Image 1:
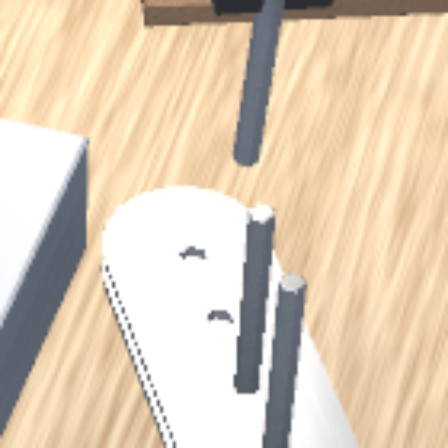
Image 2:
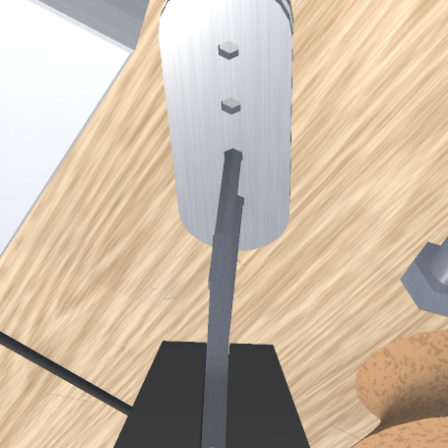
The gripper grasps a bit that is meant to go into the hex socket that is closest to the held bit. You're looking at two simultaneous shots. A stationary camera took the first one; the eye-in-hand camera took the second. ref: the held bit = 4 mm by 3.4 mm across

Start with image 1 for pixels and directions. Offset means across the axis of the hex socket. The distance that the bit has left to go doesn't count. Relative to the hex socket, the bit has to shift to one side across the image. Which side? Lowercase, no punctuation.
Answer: left
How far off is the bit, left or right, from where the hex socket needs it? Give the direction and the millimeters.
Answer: 2 mm right
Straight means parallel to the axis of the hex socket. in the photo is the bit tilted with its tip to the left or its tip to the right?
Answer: left
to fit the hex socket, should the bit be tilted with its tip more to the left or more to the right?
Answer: right
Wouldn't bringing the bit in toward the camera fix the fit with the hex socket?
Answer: No
